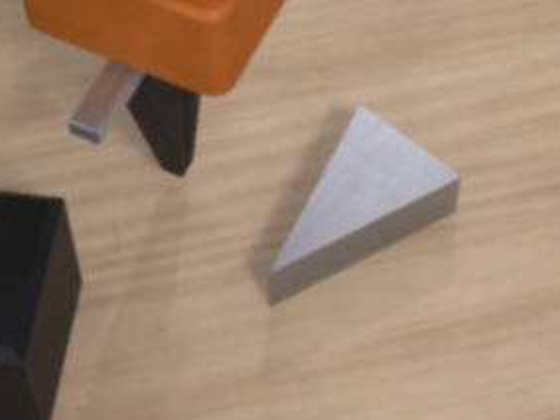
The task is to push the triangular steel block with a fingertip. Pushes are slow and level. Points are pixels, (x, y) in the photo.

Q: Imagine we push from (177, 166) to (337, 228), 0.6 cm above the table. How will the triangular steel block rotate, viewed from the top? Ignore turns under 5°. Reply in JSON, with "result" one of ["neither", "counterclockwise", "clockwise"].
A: {"result": "counterclockwise"}
